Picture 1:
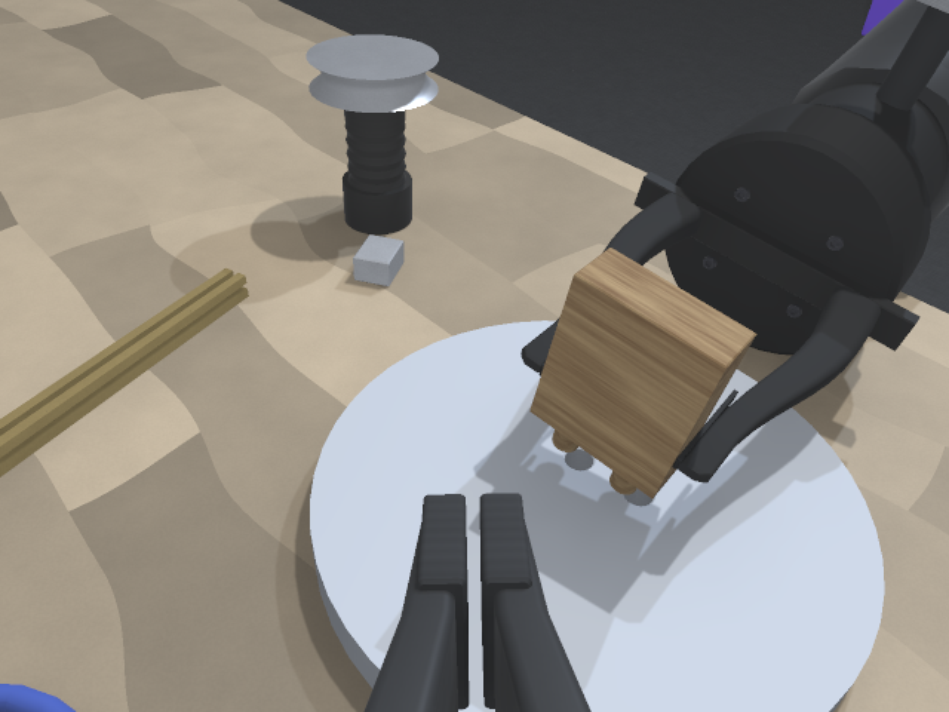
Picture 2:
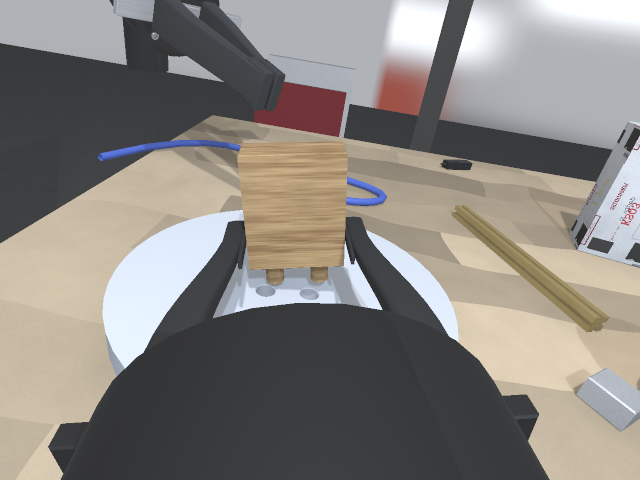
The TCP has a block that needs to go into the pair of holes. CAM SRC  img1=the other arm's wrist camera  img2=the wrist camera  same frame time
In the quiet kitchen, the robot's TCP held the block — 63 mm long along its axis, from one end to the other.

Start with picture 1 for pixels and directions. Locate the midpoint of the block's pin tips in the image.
(593, 462)
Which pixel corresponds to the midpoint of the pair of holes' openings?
(608, 475)
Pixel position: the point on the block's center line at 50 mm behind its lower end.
(647, 340)
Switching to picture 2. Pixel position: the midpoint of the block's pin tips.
(297, 279)
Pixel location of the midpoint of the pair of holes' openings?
(287, 291)
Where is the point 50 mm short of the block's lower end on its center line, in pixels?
(293, 178)
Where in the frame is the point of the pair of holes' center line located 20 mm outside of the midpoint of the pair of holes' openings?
(292, 255)
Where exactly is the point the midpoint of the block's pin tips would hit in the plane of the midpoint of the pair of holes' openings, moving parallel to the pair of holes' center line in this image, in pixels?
(296, 288)
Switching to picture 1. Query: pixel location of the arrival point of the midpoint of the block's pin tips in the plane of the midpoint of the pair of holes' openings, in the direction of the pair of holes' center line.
(590, 475)
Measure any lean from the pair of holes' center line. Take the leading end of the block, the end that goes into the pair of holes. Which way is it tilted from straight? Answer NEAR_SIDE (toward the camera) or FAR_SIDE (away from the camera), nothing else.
FAR_SIDE
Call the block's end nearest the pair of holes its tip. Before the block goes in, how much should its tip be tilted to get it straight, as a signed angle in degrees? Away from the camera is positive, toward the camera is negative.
-4°
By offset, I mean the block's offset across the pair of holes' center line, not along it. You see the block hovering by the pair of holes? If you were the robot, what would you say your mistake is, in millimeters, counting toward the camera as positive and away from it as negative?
+1.5 mm
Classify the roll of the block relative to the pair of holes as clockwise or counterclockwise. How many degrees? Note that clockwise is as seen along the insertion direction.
0°
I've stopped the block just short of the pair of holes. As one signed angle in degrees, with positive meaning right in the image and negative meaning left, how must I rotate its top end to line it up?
-8°
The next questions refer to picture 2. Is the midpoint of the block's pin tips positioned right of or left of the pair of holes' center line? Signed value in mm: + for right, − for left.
+3.7
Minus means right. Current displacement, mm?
-3.7 mm
